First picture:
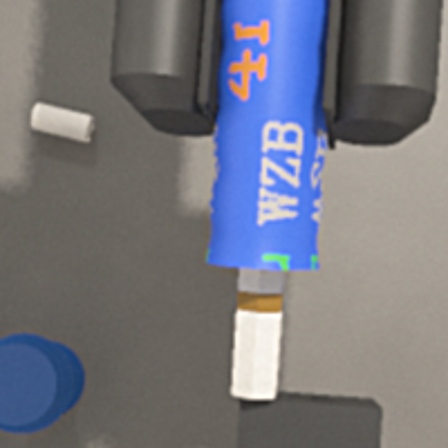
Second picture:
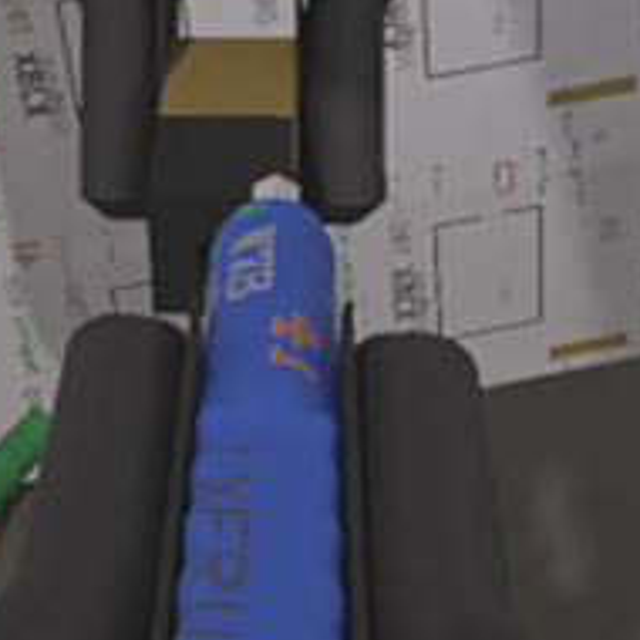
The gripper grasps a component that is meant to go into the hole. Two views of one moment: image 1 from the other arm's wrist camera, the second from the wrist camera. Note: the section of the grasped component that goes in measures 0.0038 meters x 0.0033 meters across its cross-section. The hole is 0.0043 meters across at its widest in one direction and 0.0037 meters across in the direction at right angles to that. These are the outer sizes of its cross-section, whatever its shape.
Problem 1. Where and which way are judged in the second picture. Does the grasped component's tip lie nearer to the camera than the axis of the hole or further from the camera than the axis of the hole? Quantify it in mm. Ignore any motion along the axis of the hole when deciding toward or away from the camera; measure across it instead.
7 mm nearer
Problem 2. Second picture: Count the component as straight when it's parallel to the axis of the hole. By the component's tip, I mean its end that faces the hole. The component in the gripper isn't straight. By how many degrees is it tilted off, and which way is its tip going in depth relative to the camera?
7°, tip away from the camera
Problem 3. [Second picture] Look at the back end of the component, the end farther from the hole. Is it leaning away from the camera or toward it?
Toward it
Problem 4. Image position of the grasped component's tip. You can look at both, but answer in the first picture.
(254, 394)
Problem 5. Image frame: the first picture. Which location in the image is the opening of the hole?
(311, 398)
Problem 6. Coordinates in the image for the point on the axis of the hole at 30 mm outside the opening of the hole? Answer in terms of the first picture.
(336, 46)
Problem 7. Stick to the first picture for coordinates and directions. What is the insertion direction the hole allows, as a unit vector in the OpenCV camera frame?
[-0.07, 1.00, -0.04]
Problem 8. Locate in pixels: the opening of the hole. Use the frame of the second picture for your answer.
(220, 258)
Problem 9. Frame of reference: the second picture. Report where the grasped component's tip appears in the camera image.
(276, 195)
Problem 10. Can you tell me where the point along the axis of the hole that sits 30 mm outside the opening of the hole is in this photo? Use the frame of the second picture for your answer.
(188, 601)
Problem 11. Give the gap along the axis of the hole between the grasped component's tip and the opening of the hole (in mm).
0
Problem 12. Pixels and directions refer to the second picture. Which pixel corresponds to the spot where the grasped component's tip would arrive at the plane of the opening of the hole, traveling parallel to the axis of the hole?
(276, 192)
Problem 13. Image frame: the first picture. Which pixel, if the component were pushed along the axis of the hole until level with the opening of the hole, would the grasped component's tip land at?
(254, 399)
